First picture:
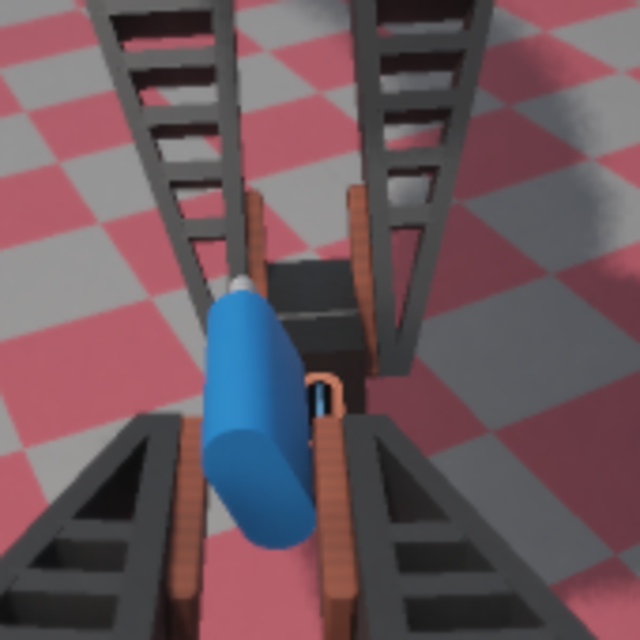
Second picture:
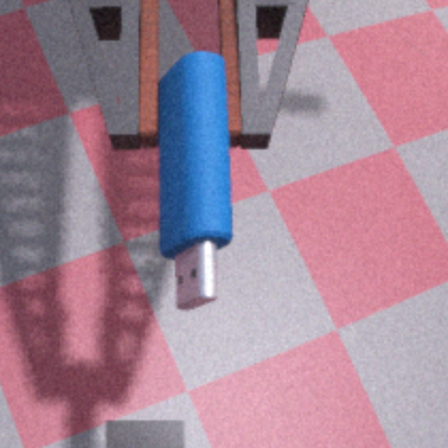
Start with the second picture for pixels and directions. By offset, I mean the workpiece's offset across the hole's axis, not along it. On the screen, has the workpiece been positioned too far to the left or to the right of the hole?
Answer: It has been positioned too far to the right.

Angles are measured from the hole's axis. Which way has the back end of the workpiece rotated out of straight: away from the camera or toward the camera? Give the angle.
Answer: Toward the camera, 2.3°

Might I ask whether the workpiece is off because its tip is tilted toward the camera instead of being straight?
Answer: No

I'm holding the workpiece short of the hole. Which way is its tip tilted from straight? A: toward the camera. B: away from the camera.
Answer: B

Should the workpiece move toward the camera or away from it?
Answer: away

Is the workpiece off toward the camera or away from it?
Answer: toward
